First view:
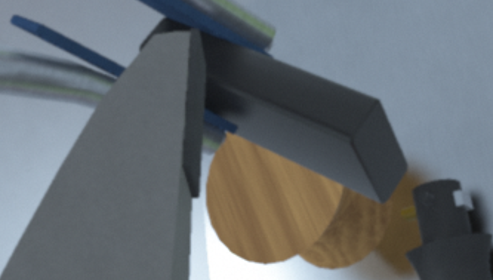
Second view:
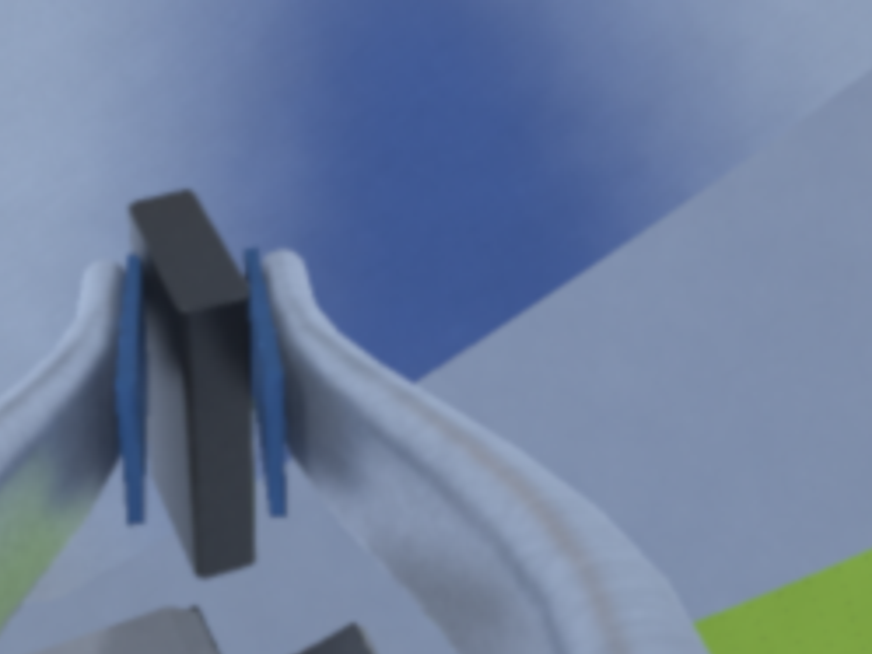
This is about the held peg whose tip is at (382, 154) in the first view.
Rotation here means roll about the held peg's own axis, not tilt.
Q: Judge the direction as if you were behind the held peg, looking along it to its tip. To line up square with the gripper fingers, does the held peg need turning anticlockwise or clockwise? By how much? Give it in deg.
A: Clockwise, 17°

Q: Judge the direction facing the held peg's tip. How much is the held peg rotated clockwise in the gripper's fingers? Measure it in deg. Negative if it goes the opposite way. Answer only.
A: +17

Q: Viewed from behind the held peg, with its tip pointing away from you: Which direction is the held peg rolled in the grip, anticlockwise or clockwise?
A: Anticlockwise

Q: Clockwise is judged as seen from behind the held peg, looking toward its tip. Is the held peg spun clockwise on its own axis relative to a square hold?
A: No
